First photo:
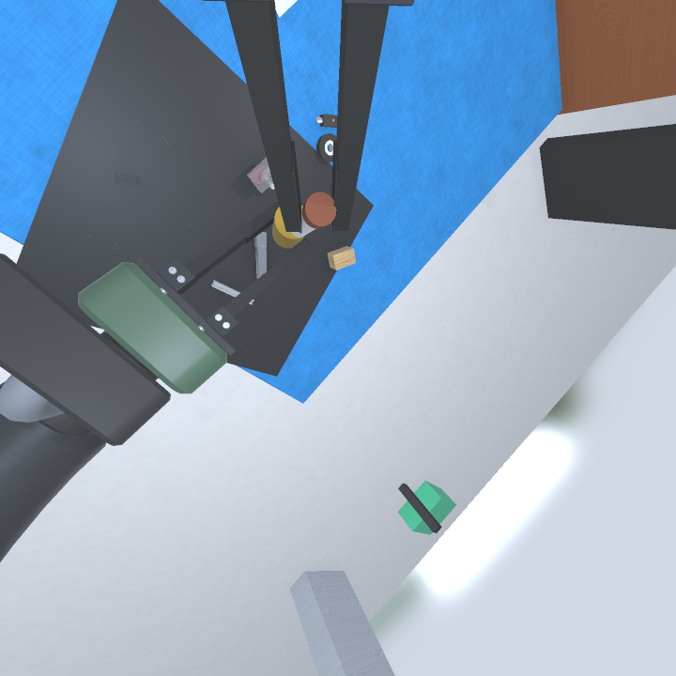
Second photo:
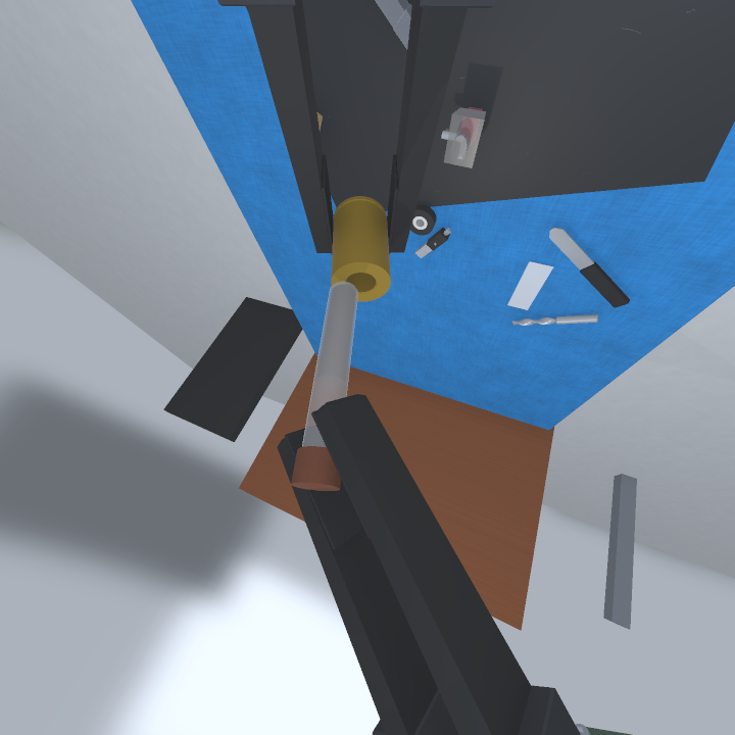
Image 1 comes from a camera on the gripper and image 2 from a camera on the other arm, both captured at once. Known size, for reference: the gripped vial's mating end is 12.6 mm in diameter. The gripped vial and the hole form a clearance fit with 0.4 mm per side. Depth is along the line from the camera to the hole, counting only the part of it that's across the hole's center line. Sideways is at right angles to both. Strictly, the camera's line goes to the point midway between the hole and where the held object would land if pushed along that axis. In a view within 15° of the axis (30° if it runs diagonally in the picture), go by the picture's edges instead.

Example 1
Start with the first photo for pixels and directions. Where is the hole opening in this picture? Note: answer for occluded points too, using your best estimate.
(292, 220)

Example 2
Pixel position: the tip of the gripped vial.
(298, 228)

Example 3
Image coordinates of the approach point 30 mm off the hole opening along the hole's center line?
(298, 208)

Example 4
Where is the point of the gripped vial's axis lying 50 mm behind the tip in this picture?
(309, 218)

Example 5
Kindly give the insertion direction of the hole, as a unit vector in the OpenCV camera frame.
[-0.27, -0.12, 0.96]

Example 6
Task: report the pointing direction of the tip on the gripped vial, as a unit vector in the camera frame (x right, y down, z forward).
[-0.26, -0.25, 0.93]

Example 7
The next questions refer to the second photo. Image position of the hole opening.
(361, 283)

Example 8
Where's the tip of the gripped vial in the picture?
(344, 290)

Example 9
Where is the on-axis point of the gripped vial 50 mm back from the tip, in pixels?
(329, 394)

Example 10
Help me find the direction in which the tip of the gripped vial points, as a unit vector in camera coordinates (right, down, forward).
[0.07, -0.87, 0.49]

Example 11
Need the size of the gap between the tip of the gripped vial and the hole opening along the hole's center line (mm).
5.2 mm

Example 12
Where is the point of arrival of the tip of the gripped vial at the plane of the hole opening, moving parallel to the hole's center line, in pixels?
(344, 281)

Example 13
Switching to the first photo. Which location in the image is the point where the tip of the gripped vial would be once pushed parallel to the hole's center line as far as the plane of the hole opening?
(297, 230)

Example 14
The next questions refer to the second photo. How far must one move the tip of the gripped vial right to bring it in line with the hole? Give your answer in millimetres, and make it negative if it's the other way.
7.5

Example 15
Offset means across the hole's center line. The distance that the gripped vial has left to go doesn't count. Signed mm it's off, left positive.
7.5 mm

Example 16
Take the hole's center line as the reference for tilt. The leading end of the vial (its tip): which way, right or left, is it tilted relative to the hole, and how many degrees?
Right, 5.4°

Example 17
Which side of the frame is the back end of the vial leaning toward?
Left

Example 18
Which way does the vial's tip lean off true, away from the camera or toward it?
Away

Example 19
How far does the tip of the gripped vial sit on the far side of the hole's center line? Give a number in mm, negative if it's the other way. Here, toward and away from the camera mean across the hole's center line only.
-1.4

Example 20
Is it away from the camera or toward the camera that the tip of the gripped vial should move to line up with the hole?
away
